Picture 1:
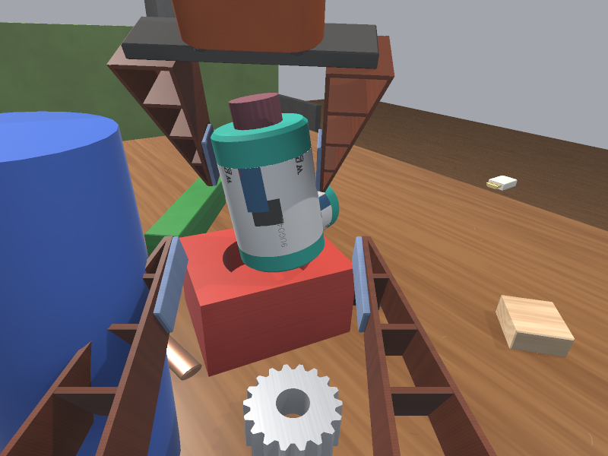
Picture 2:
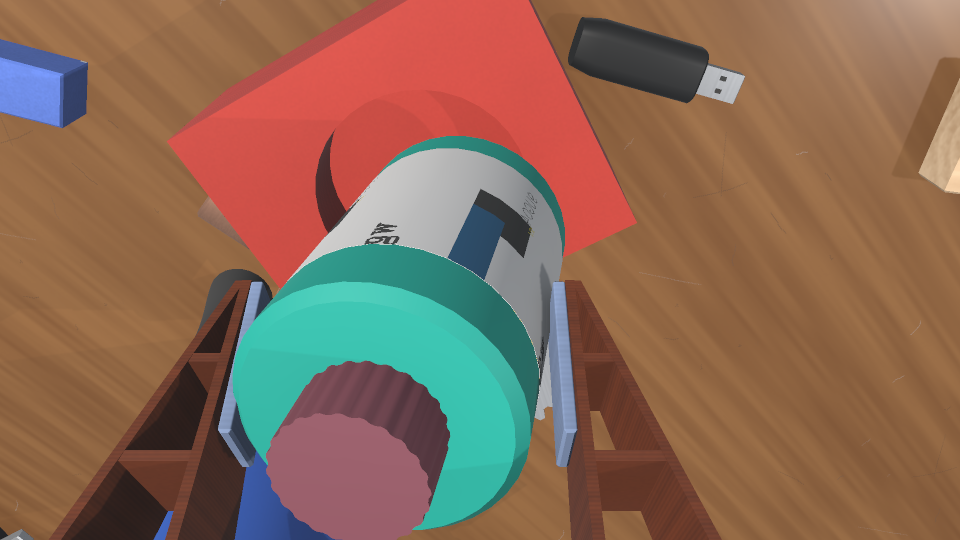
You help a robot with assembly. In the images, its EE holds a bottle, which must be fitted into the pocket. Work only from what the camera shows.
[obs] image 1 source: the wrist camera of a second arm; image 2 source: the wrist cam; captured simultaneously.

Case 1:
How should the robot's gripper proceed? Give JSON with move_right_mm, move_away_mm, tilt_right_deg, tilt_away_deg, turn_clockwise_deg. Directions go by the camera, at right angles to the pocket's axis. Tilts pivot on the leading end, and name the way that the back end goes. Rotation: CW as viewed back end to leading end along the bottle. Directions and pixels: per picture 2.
{"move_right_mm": -10.7, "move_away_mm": -4.5, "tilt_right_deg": 10, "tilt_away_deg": -1, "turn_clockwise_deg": 0}
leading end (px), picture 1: (283, 250)
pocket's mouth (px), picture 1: (267, 255)
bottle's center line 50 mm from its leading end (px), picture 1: (266, 165)
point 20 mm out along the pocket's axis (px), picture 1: (266, 224)
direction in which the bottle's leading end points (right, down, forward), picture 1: [0.15, 0.88, 0.44]
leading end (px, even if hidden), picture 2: (464, 230)
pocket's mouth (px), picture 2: (423, 196)
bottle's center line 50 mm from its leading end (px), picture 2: (409, 348)
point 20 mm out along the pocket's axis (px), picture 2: (416, 232)
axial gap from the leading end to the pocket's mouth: 7 mm
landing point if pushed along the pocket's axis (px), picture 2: (465, 217)
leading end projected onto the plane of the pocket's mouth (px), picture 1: (283, 261)

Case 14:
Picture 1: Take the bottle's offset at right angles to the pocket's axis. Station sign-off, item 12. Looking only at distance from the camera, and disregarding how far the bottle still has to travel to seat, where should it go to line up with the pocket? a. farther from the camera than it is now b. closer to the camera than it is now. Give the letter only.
a

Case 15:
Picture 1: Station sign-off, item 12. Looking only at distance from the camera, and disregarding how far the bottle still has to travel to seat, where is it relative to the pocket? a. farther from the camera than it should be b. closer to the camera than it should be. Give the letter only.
b
